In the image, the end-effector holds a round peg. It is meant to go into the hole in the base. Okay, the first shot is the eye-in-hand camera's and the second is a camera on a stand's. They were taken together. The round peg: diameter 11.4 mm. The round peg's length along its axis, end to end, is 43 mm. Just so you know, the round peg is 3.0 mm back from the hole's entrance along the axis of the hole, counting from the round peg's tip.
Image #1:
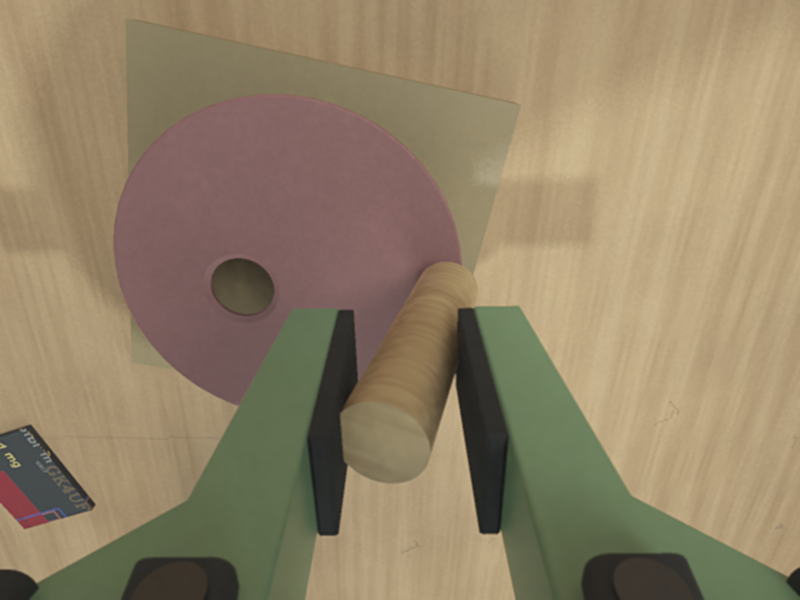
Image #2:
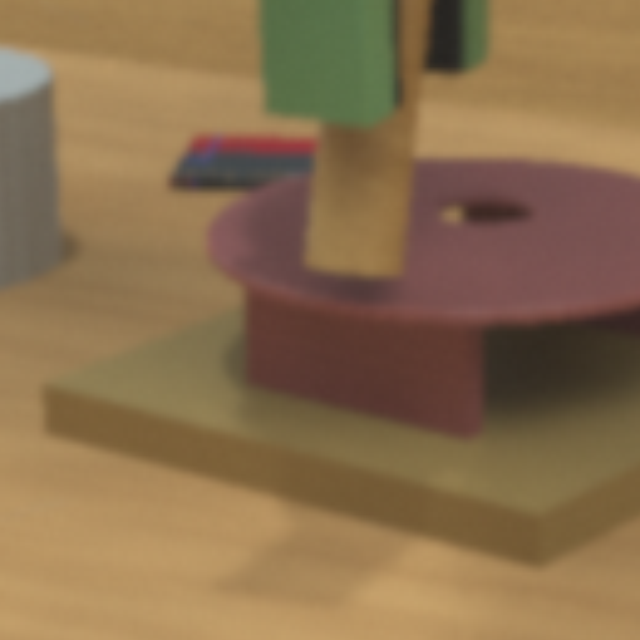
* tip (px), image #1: (447, 290)
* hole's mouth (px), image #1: (241, 289)
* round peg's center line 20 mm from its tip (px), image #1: (424, 343)
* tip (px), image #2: (353, 269)
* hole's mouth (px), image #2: (486, 206)
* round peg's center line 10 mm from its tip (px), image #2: (362, 184)
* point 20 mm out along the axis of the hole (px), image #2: (486, 52)
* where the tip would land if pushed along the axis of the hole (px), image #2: (354, 294)
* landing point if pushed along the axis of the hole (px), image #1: (446, 284)
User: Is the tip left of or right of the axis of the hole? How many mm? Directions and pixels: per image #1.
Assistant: right, 37.5 mm
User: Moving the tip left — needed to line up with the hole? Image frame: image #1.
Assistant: yes
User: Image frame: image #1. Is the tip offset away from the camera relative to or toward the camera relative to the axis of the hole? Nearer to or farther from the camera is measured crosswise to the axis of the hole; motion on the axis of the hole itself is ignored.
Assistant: toward
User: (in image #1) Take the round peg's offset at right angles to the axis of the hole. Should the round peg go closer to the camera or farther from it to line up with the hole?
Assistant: Farther
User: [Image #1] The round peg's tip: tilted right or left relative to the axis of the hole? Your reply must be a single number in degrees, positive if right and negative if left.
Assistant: 14
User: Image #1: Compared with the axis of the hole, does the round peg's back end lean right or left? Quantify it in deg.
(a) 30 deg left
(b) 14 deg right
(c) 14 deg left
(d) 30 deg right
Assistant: c
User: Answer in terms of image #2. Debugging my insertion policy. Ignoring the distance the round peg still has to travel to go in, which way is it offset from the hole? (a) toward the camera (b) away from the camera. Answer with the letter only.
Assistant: a
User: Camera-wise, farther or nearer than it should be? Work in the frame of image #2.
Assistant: Nearer
